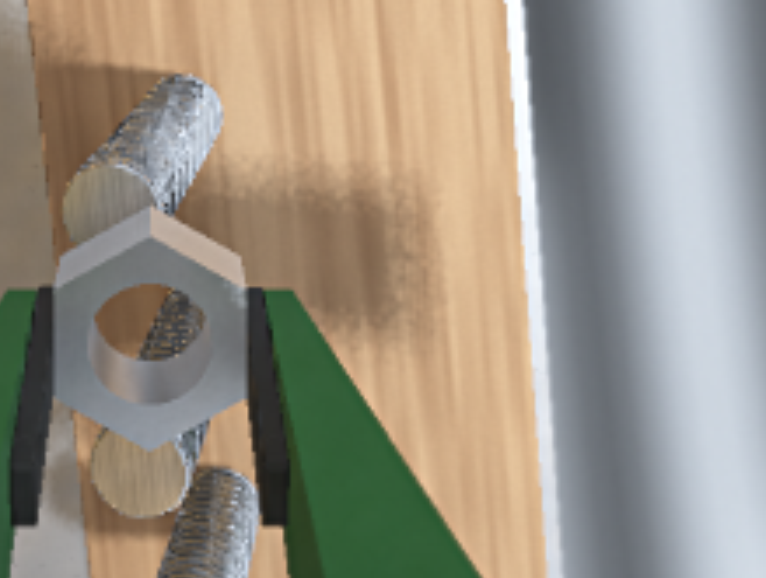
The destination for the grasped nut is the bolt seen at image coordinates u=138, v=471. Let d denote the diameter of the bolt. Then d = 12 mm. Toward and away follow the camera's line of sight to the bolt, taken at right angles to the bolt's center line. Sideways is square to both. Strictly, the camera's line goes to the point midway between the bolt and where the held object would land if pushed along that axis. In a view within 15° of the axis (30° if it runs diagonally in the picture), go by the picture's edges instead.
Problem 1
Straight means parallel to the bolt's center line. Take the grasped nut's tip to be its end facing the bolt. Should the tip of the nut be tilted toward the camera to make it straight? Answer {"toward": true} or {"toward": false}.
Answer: {"toward": true}
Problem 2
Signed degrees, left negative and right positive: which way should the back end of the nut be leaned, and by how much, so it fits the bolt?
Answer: -10°
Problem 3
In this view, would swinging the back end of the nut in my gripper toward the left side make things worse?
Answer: No
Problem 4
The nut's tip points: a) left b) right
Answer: a
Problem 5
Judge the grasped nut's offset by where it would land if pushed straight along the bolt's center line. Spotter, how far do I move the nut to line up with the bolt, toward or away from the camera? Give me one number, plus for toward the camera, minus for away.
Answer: -20.2 mm
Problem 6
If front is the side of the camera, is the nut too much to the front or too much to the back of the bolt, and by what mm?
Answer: Too much to the front, 20.2 mm.
